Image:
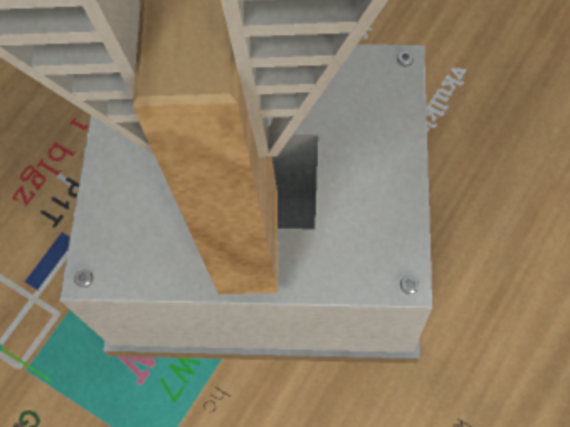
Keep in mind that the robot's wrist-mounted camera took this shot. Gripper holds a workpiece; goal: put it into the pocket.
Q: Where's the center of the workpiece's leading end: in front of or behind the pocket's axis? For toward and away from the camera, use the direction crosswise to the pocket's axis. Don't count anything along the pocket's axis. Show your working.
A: Tip at [249, 244], pocket at [286, 180]
Gap along the axis ≈ 6.6 mm
Pushed straight in, it lands at [252, 255]
Its miss has a component of 67.5 px toward the viewer
Scale that way ≈ 3.53 px/mm
Offset = 67.5 / 3.53 = 19.1 mm
So: in front
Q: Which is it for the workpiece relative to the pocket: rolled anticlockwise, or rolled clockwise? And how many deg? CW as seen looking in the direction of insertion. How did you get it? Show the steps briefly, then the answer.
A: Across its tip, its midline runs from [223, 245] to [274, 243]
Matched to the pocket, that would run from [223, 243] to [274, 244]
So it's rolled about 3° anticlockwise
So: anticlockwise, 3 degrees
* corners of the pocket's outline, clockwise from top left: [259, 134], [318, 134], [315, 229], [252, 228]
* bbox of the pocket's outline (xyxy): [252, 134, 318, 229]
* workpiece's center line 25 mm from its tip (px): [235, 193]
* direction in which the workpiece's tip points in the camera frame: [0.02, 0.34, 0.94]
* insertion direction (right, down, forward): [0.02, 0.34, 0.94]
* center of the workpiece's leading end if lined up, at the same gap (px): [284, 167]
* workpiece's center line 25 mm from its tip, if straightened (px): [235, 193]
